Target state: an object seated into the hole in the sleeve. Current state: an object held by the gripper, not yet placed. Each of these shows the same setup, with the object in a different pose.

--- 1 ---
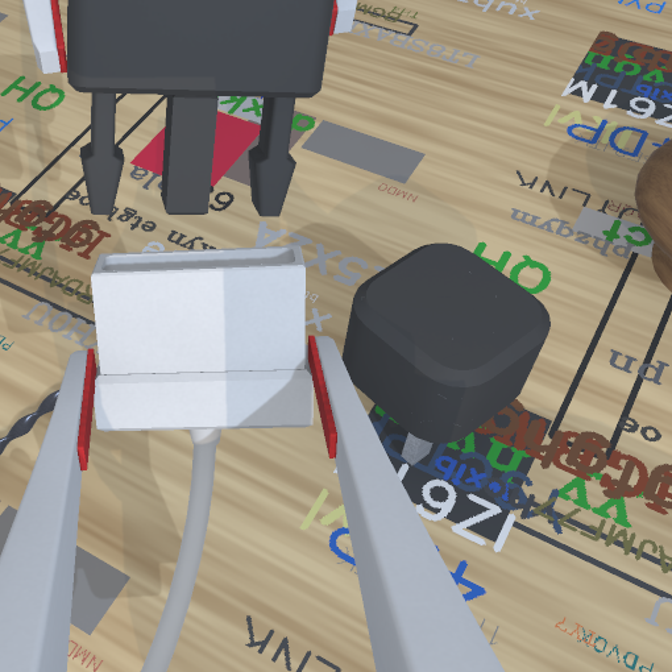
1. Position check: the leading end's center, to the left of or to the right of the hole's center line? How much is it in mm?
1.9 mm left
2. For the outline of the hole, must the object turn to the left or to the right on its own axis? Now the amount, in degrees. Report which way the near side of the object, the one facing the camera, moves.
10° left
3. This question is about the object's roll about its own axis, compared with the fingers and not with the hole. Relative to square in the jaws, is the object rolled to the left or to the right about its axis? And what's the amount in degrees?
1° left
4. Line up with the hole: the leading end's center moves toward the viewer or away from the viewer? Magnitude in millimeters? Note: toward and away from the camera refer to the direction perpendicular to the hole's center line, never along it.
13.2 mm away

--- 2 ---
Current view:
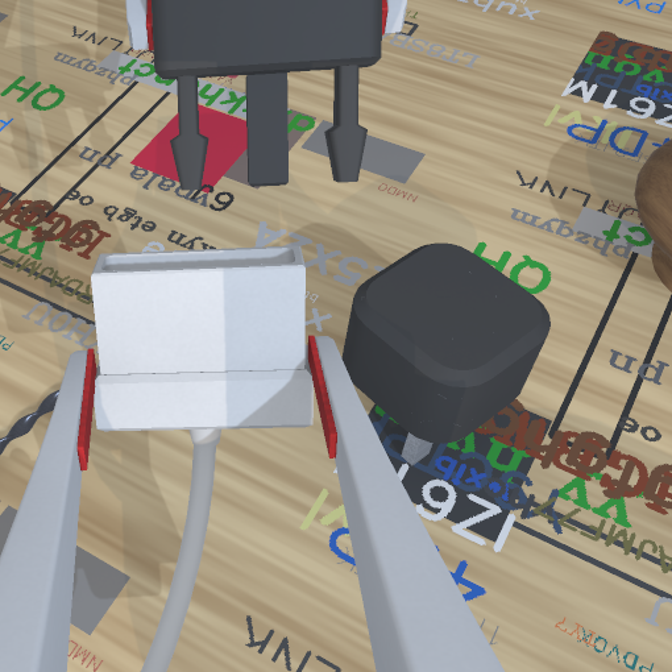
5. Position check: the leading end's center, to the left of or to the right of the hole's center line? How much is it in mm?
12.5 mm right
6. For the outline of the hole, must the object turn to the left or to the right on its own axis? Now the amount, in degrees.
1° left
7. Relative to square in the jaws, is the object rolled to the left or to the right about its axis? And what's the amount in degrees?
0°
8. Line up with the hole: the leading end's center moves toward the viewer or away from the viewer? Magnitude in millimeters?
2.3 mm toward

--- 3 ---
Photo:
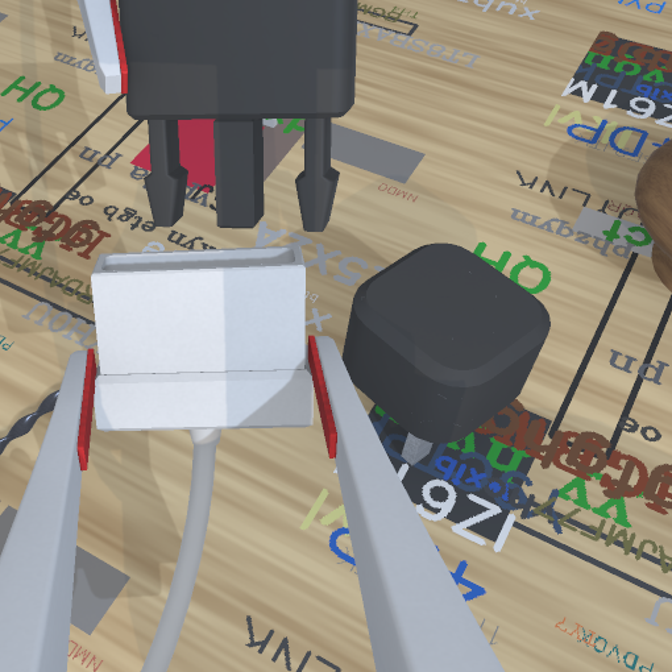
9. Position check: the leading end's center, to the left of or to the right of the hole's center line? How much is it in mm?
7.8 mm right
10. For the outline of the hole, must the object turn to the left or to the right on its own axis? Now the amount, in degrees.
15° right
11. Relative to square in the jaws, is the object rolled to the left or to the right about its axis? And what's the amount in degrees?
26° left
